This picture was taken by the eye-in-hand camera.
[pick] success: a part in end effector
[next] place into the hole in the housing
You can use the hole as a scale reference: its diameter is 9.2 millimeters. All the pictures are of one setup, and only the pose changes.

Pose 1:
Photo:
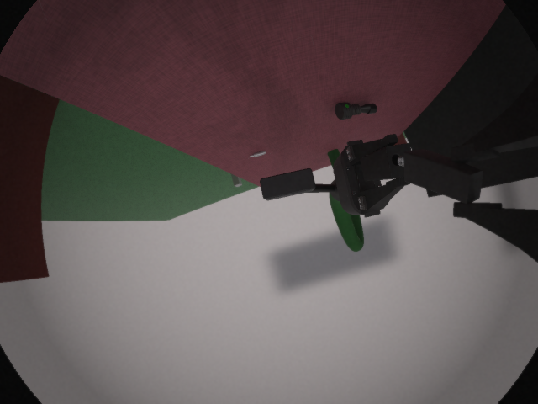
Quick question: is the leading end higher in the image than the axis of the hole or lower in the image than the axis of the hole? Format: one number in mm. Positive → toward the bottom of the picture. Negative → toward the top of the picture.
1.9
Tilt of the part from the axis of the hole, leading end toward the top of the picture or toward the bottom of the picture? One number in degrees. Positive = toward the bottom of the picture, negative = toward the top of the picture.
-17.8
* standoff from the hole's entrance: 10.6 mm

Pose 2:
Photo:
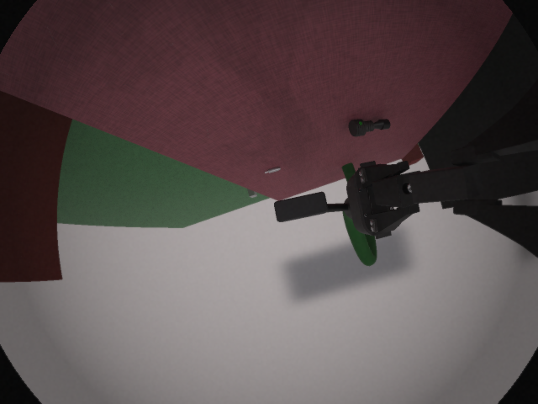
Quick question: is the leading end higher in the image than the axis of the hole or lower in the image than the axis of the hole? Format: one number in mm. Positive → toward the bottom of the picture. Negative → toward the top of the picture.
0.0
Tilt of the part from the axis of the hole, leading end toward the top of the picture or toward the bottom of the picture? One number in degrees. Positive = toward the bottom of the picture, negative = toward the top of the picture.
0.0
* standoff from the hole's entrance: 6.4 mm

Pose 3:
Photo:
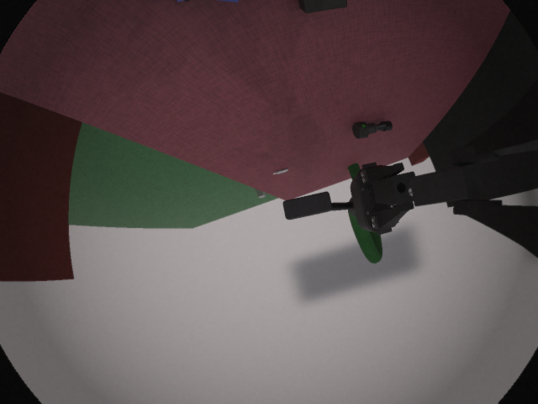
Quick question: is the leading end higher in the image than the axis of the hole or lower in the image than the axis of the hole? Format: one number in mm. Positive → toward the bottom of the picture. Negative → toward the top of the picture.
4.4
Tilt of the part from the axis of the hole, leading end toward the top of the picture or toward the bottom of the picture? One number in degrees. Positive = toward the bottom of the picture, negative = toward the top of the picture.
2.6
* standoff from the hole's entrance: 25.3 mm

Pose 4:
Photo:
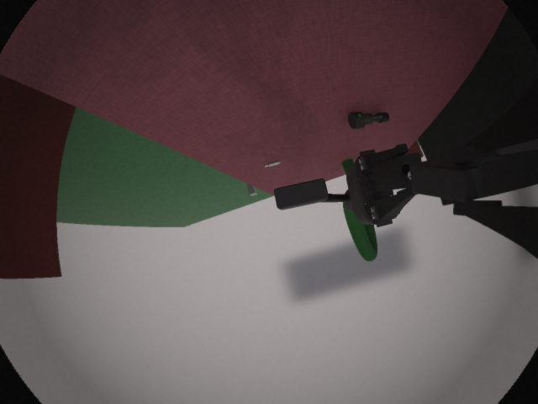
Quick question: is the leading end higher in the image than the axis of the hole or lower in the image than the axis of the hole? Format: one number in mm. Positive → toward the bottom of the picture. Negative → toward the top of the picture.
5.6
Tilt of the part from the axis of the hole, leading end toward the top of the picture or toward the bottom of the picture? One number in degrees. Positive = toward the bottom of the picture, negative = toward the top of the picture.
-9.3
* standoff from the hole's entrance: 6.6 mm

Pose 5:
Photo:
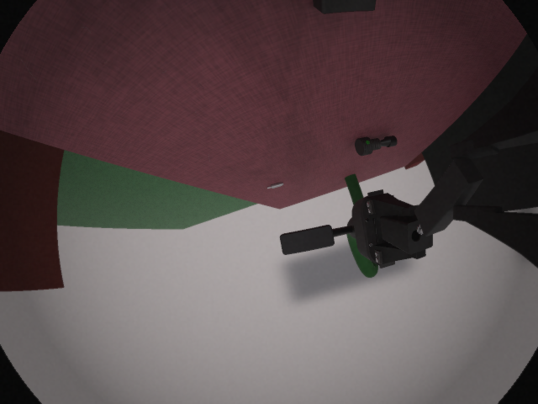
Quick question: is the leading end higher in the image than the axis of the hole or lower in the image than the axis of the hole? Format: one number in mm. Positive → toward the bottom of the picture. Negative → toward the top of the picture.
-5.2
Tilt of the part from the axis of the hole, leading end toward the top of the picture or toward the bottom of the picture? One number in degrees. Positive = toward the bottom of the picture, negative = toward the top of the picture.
30.1
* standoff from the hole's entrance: 10.6 mm
